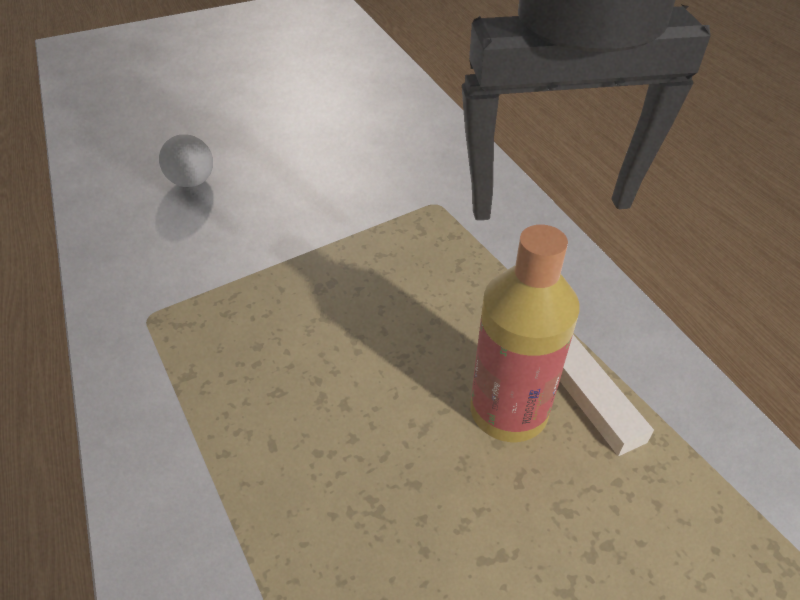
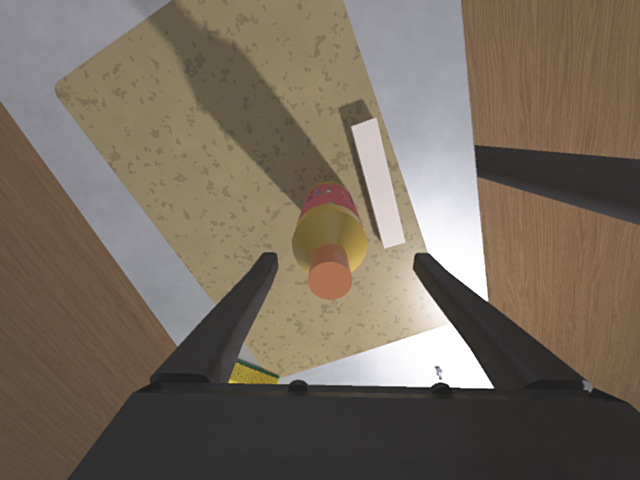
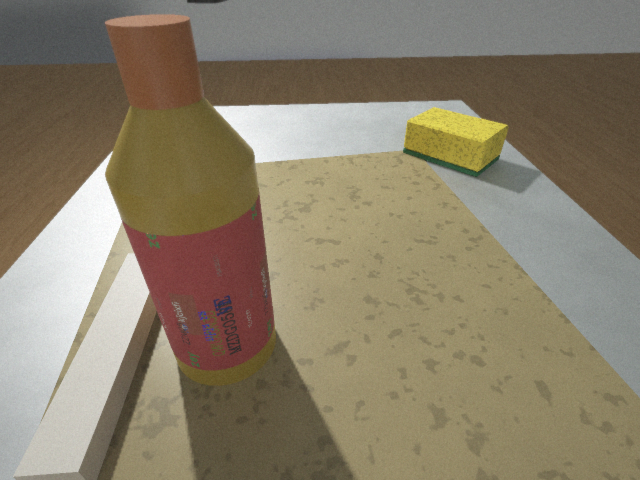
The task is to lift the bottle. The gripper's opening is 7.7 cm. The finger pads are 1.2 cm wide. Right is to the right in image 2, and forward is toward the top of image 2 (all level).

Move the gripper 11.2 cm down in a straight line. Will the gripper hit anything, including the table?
Yes
